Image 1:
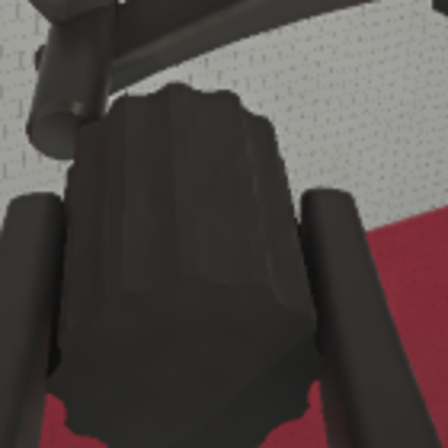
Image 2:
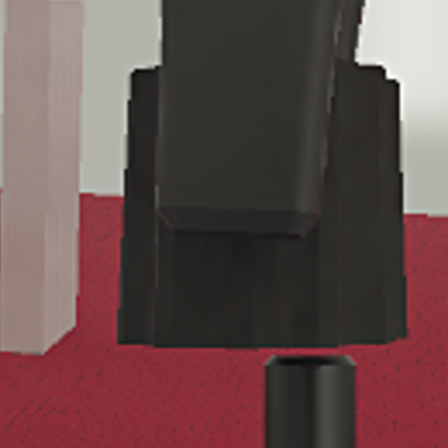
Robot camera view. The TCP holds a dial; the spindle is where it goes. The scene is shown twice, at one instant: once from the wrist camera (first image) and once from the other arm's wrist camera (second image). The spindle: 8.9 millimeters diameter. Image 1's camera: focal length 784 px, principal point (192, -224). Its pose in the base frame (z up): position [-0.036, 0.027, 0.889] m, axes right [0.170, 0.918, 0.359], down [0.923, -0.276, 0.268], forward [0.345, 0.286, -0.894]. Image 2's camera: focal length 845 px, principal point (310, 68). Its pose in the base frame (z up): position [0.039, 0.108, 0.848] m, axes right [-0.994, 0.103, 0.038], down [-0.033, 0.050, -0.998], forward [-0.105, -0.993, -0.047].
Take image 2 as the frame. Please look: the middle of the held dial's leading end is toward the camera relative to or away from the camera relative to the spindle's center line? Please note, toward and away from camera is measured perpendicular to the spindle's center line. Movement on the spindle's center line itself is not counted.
toward

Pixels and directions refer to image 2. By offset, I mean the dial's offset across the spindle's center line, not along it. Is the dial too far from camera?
No

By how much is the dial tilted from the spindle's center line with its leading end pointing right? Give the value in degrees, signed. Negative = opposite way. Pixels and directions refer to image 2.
0

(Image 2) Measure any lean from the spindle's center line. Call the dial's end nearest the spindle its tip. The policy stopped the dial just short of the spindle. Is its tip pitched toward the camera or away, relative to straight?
Its tip is pitched away from the camera.

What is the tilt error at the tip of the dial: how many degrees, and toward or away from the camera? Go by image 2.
3° away from the camera

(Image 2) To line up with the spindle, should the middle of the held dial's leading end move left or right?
right

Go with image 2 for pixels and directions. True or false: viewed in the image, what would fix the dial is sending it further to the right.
True
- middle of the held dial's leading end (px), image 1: (176, 168)
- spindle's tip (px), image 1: (64, 136)
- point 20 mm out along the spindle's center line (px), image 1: (33, 312)
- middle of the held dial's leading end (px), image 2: (262, 339)
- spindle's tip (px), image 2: (310, 355)
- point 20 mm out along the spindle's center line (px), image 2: (310, 153)
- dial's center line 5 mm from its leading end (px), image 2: (262, 277)
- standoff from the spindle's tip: 1.6 mm
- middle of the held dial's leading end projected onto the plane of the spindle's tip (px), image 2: (261, 358)
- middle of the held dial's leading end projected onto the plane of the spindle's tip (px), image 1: (176, 157)

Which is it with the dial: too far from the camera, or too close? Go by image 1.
Too far from the camera, 2.0 mm.

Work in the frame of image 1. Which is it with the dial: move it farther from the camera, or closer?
Move it closer to the camera, 2.0 mm.

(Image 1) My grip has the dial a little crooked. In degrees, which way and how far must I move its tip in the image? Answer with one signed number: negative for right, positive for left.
-3°
